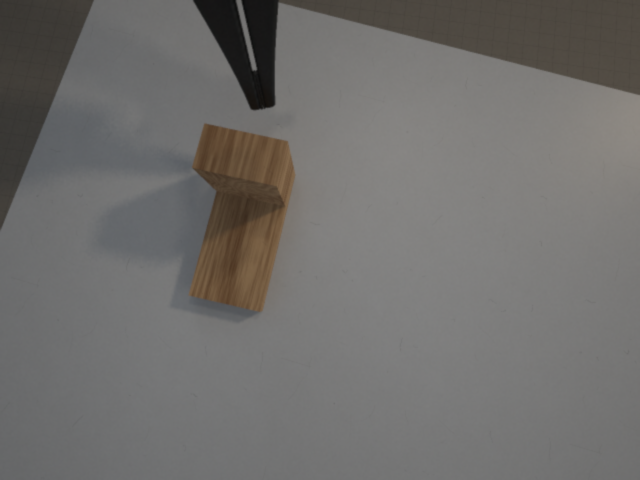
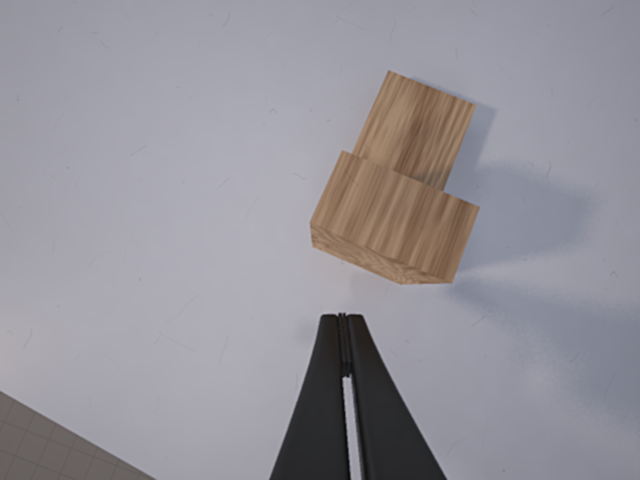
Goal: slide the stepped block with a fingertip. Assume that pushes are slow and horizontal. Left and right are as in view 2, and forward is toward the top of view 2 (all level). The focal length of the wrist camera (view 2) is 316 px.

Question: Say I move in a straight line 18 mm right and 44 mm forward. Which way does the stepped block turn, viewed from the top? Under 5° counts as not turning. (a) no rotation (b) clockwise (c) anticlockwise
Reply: a
